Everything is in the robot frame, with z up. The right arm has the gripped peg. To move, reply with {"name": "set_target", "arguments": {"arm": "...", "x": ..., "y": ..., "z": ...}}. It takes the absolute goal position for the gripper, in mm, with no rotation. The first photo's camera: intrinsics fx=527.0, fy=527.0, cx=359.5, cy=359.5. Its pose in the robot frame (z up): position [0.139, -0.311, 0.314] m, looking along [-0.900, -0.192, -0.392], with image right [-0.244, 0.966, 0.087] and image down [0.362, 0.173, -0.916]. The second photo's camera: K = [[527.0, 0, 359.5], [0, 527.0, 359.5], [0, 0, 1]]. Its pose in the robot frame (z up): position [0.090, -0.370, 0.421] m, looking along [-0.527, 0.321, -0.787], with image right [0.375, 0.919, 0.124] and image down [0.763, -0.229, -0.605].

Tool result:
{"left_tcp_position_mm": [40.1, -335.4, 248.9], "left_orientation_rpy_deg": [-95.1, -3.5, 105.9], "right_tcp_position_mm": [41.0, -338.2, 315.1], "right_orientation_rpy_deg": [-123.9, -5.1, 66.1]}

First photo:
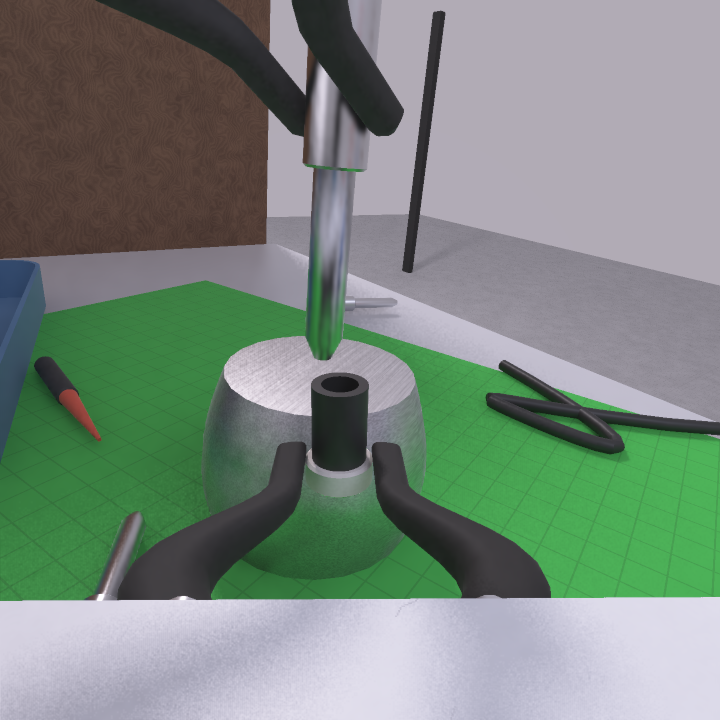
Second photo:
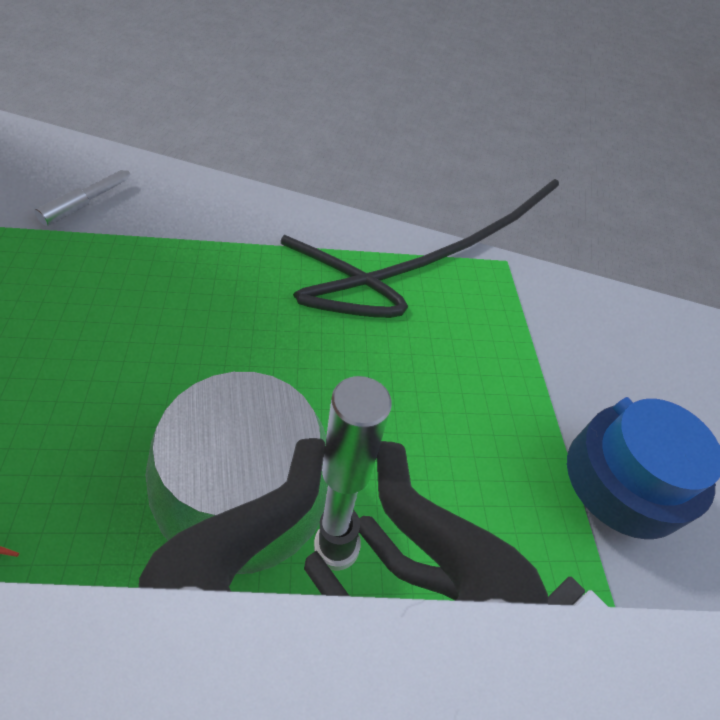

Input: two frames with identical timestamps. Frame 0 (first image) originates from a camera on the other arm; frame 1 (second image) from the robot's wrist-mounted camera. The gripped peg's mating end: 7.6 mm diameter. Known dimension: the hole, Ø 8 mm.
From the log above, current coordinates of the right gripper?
[41.0, -338.2, 315.1]
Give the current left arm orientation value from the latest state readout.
[-95.1, -3.5, 105.9]
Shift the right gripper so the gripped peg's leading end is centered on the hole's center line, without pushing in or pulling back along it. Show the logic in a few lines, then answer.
Now at [41.0, -338.2, 315.1]
Move by [-2.8, 3.0, 0.2]
x: 41.0 - 2.8 = 38.2
y: -338.2 + 3.0 = -335.2
z: 315.1 + 0.2 = 315.3
So: {"name": "set_target", "arguments": {"arm": "right", "x": 38.2, "y": -335.2, "z": 315.3}}
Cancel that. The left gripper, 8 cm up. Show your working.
Now at [40.1, -335.4, 248.9]
Move by [0.0, 0.0, 80.0]
x: 40.1 + 0.0 = 40.1
y: -335.4 + 0.0 = -335.4
z: 248.9 + 80.0 = 328.9
So: {"name": "set_target", "arguments": {"arm": "left", "x": 40.1, "y": -335.4, "z": 328.9}}
